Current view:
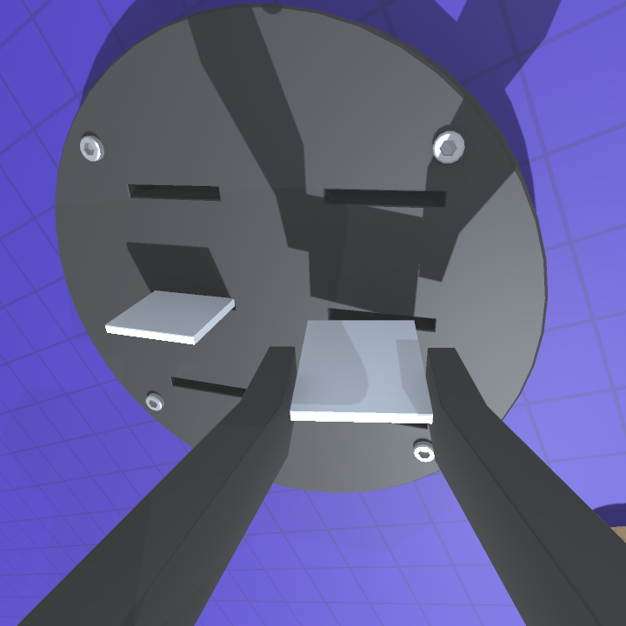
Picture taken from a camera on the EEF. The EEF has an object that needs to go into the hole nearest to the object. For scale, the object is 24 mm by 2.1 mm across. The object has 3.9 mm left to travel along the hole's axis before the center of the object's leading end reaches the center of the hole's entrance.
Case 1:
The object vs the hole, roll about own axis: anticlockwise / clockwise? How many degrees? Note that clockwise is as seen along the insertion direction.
0 degrees
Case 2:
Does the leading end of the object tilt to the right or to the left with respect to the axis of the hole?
left
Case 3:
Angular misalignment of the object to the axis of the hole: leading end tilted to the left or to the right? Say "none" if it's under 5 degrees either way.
left
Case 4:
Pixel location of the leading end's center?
(360, 323)
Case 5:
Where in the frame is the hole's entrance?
(379, 319)
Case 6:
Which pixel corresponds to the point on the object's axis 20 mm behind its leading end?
(360, 375)
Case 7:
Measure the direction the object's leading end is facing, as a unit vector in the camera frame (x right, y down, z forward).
[0.09, -0.48, 0.87]
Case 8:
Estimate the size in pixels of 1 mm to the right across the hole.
4.3
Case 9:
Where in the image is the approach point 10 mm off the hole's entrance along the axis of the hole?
(371, 340)
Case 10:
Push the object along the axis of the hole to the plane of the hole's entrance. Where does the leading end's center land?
(364, 316)
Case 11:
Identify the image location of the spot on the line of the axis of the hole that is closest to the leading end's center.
(376, 327)
